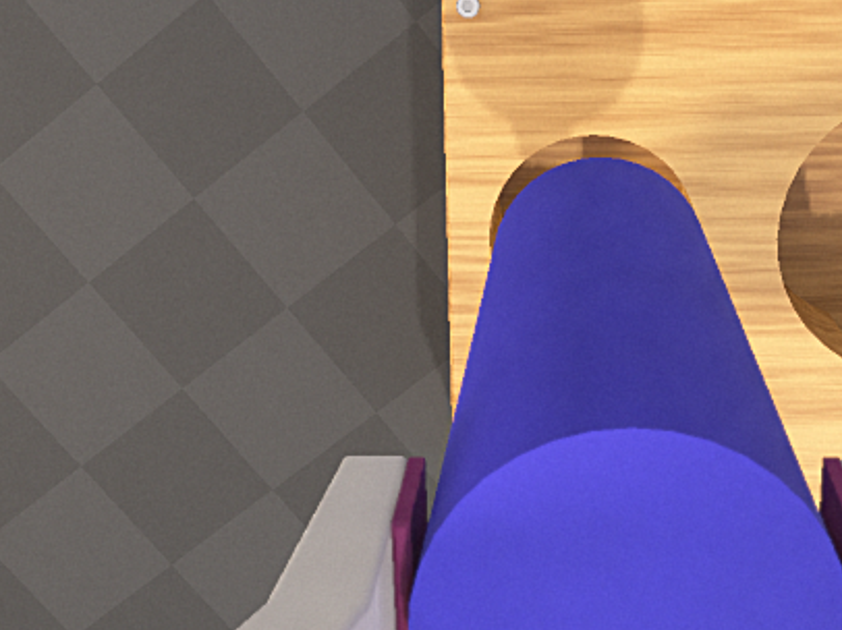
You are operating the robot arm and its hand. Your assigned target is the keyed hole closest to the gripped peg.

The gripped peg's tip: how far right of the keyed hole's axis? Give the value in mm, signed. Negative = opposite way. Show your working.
Tip at [600, 263], keyed hole at [593, 238]
Gap along the axis ≈ 43.6 mm
Pushed straight in, it lands at [596, 214]
Its miss has a component of 2.9 px right
Scale that way ≈ 4.7 px/mm
Offset = 2.9 / 4.7 = 0.6 mm
Answer: +0.6
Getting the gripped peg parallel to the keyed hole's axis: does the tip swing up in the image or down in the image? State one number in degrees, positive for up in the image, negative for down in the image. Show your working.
Tip at [600, 263]
50 mm back along its center line: [606, 343]
If it were straight, that would be at [606, 343]
The difference has a component of 0.0 px down in the image
At about 6.42 px/mm, that's 0.0 / 6.42 = 0.0 mm
Its rear end leans asin(0.0 / 50) = 0° that way
Answer: 0
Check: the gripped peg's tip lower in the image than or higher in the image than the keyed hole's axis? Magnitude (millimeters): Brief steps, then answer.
Tip at [600, 263], keyed hole at [593, 238]
Gap along the axis ≈ 43.6 mm
Pushed straight in, it lands at [596, 214]
Its miss has a component of 23.9 px up in the image
Scale that way ≈ 4.6 px/mm
Offset = 23.9 / 4.6 = 5.2 mm
Answer: Higher, 5.2 mm
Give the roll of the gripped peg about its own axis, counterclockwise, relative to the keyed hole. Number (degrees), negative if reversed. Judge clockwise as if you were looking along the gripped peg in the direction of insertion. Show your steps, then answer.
Across its tip, its midline runs from [493, 263] to [706, 263]
Matched to the keyed hole, that would run from [493, 263] to [706, 263]
So it's rolled about 0°
Answer: 0
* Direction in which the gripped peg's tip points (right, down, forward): [0.00, -0.27, 0.96]
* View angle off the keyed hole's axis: 13 deg
